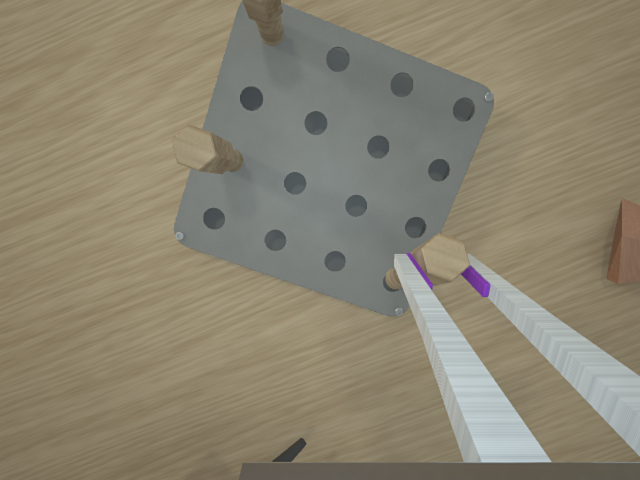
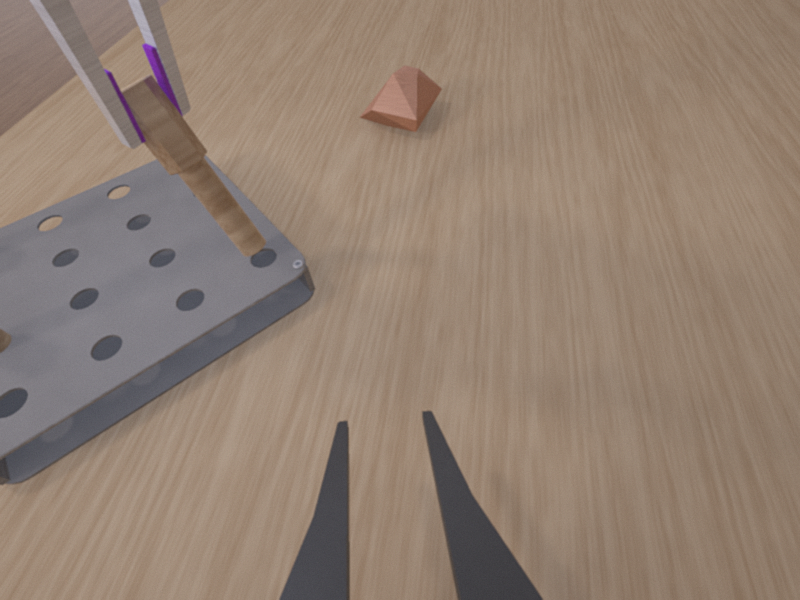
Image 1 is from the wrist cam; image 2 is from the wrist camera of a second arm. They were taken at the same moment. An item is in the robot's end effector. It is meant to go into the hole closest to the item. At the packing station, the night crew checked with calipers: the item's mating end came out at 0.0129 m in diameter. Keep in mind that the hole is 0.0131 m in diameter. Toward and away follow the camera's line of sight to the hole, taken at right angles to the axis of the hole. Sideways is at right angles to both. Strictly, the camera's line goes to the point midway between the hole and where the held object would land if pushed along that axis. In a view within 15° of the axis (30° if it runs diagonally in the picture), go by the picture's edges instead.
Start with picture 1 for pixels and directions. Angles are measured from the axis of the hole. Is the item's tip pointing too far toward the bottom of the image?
Yes

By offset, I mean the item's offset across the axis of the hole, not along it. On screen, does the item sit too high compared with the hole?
Yes

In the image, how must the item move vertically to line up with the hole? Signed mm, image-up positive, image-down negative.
-4 mm

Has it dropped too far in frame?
No
